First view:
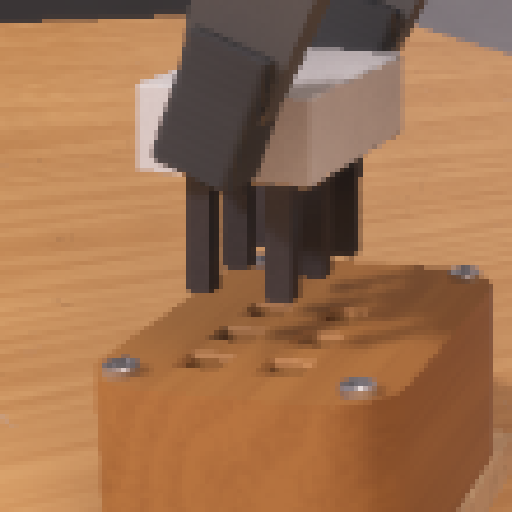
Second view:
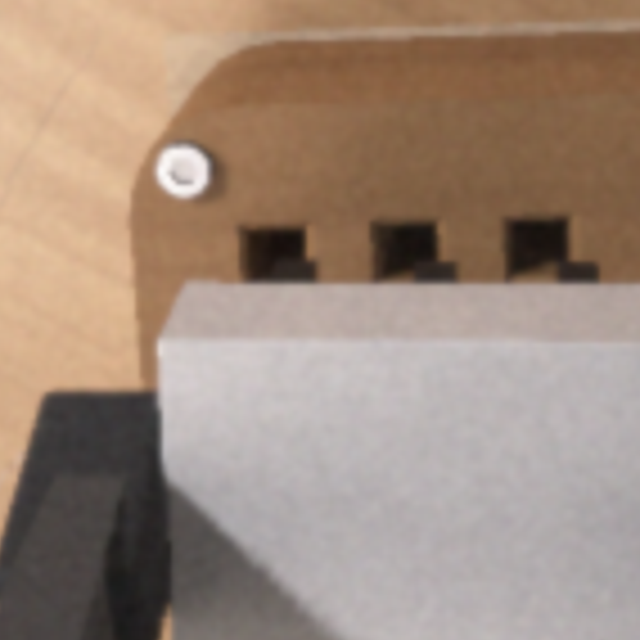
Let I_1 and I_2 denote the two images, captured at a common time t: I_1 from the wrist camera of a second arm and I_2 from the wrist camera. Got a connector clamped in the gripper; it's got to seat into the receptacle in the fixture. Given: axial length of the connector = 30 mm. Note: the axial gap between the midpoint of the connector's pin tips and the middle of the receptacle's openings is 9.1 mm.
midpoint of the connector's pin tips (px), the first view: [277, 270]
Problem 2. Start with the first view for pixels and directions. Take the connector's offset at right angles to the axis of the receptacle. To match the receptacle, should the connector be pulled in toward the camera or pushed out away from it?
Pulled in
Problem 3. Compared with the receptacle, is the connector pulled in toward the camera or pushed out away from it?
Pushed out
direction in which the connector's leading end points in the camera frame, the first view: [-0.02, 0.98, 0.22]
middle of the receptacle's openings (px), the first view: [276, 336]
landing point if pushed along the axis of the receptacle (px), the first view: [279, 330]
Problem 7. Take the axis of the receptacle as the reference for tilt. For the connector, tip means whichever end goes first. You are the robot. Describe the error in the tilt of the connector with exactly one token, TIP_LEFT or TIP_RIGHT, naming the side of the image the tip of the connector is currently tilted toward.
TIP_LEFT
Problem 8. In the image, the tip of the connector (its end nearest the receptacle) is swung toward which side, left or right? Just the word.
left
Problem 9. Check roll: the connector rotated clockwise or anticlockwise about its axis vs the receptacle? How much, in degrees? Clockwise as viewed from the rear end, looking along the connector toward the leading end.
clockwise, 2°
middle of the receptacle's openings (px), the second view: [411, 317]
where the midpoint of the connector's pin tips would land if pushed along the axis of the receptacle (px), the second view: [441, 310]
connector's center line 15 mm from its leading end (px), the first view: [277, 170]
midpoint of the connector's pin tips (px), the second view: [437, 345]
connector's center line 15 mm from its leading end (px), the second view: [429, 418]
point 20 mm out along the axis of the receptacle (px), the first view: [272, 202]
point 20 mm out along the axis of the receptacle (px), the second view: [398, 400]
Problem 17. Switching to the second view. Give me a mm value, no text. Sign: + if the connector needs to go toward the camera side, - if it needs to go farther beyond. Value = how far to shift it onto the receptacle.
-1.1
